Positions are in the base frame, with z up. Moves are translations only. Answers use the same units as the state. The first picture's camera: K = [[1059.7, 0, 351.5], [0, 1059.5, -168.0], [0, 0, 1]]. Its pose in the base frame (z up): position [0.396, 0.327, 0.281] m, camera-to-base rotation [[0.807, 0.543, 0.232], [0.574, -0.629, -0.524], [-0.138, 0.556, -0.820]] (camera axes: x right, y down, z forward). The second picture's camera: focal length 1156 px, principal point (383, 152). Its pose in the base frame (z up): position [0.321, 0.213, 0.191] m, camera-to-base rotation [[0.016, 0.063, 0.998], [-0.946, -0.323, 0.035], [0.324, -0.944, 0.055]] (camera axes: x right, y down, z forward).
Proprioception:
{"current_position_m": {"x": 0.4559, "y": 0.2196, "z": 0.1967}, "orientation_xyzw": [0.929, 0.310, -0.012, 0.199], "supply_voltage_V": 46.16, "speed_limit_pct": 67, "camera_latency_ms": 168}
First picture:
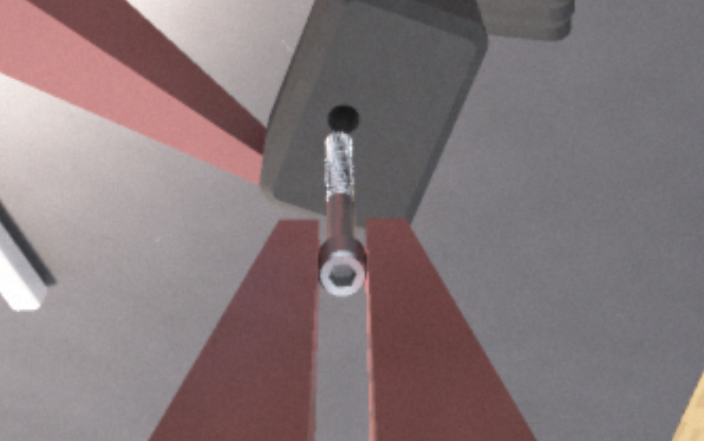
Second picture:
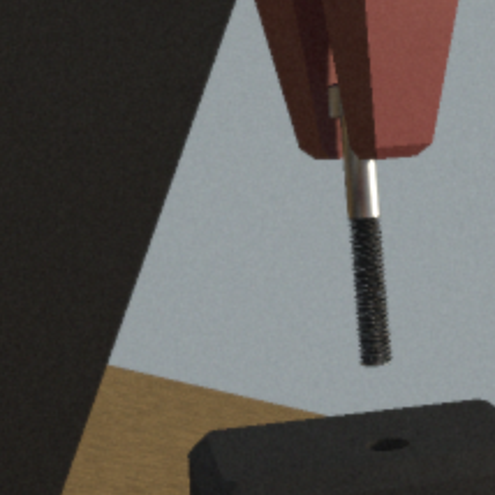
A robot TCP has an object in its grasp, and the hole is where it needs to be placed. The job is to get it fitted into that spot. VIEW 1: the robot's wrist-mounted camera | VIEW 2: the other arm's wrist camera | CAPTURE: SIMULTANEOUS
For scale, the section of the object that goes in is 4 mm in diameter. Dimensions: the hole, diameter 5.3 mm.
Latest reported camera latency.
168 ms

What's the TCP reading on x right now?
0.4559 m

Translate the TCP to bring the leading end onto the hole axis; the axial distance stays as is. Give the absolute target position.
{"x": 0.4574, "y": 0.2190, "z": 0.1971}

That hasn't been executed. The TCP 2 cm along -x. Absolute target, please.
{"x": 0.4359, "y": 0.2196, "z": 0.1967}
